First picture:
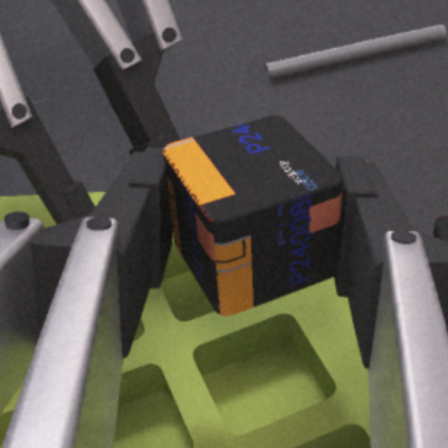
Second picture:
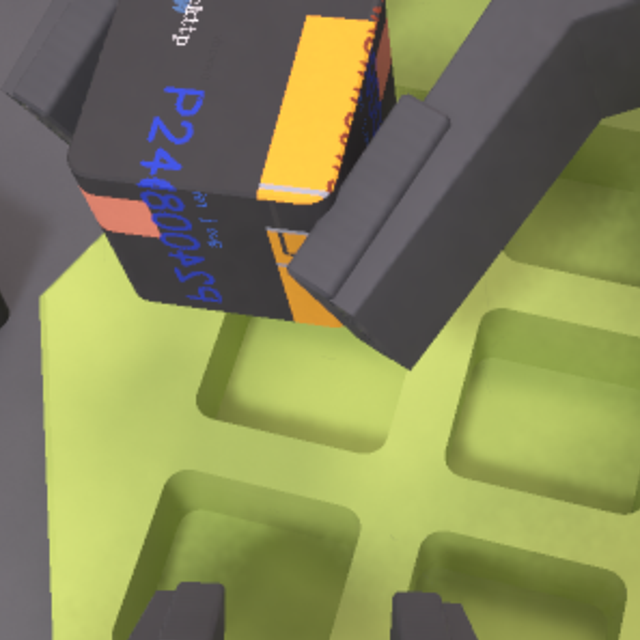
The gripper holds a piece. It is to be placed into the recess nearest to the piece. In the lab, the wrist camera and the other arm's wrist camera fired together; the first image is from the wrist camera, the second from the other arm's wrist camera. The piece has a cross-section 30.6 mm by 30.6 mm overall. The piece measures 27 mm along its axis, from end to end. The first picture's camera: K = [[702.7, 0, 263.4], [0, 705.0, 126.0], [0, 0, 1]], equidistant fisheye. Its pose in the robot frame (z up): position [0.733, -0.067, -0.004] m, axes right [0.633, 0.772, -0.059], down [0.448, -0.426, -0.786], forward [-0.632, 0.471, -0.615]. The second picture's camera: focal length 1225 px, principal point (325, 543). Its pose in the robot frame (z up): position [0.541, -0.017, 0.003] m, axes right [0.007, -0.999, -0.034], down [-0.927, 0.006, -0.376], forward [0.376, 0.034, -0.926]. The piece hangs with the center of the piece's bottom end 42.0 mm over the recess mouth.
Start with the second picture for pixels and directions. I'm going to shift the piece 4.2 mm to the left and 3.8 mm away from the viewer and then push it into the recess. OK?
No. That move goes the wrong way. Swing the piece's tail end 6° to the right and 2° away from the viewer, pivoting on its leading end. Twist it 2° clockwise, as seen from its tail end. Shift the piece 4.2 mm to the right and 3.8 mm away from the viewer. Then guide it straight in.

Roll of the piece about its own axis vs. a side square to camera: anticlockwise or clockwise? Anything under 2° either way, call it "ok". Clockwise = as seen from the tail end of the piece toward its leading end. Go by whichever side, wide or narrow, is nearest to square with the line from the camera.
clockwise

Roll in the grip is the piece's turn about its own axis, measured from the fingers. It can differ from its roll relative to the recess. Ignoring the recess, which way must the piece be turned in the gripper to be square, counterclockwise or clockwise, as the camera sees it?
It must be turned clockwise in the gripper.
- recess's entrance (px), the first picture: (262, 371)
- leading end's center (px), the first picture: (253, 256)
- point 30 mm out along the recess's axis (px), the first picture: (255, 306)
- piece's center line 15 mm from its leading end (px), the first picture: (251, 207)
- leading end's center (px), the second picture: (268, 213)
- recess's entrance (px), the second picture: (311, 351)
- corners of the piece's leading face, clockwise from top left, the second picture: (187, 105), (405, 129), (356, 332), (128, 300)
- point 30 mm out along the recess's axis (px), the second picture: (302, 241)
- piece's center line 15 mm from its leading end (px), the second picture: (246, 141)
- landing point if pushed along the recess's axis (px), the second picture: (288, 374)
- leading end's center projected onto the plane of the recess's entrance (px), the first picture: (263, 354)
